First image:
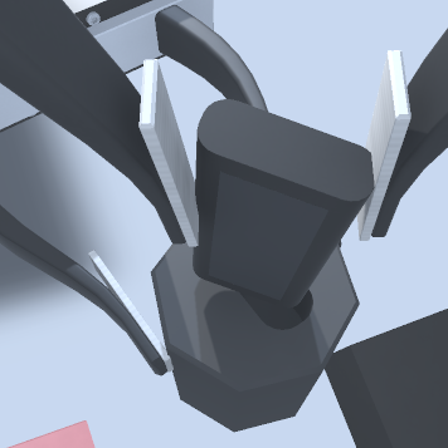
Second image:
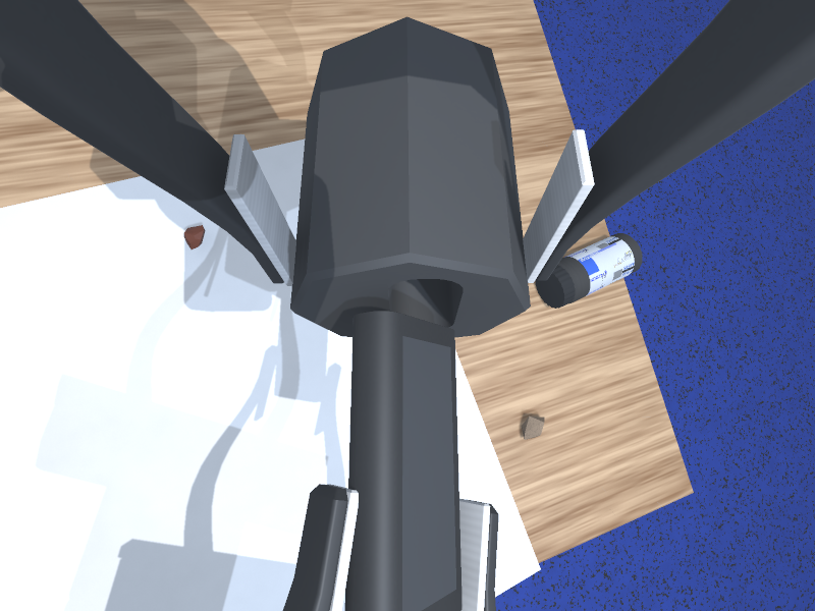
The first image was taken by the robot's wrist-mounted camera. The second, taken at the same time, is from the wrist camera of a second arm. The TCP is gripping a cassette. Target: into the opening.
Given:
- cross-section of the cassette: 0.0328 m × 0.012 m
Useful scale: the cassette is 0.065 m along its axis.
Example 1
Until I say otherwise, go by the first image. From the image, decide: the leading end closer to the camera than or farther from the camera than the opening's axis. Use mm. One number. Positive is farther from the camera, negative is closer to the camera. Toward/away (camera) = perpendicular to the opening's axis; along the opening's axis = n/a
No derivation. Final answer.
-2.7

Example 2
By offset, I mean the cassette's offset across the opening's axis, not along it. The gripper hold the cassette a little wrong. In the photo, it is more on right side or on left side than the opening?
Left side

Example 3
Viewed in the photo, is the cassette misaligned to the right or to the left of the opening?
Left

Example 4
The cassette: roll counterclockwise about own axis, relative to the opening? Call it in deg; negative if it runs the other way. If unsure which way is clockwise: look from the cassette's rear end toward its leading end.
35

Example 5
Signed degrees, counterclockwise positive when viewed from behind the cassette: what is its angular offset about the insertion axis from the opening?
+35
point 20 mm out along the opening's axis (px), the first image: (265, 241)
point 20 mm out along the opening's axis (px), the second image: (425, 388)
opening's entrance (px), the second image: (424, 309)
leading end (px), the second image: (407, 324)
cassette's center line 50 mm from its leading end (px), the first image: (276, 190)
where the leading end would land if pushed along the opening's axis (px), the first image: (248, 280)
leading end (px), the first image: (249, 274)
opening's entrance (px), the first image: (260, 273)

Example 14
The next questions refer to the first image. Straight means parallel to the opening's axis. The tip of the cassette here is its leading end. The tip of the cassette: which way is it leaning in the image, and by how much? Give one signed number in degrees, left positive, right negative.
4°

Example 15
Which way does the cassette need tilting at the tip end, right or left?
Right

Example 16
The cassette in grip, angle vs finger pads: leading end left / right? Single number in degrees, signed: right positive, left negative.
-10
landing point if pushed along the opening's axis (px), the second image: (407, 309)
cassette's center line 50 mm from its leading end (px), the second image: (408, 546)

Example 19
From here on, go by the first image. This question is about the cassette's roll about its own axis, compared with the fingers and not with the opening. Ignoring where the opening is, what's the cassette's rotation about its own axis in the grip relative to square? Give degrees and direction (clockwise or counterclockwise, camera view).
19° clockwise

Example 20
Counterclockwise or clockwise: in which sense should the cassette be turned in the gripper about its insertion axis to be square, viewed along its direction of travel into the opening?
Counterclockwise

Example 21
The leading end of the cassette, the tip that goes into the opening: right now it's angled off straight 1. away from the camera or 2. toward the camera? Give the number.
1

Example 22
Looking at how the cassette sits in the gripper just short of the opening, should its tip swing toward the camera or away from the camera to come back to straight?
Its tip should swing 5° toward the camera.
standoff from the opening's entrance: 4.0 mm

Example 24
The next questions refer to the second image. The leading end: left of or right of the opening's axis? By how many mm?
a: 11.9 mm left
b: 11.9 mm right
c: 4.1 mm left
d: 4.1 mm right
c

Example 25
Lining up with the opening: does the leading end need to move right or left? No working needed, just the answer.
right
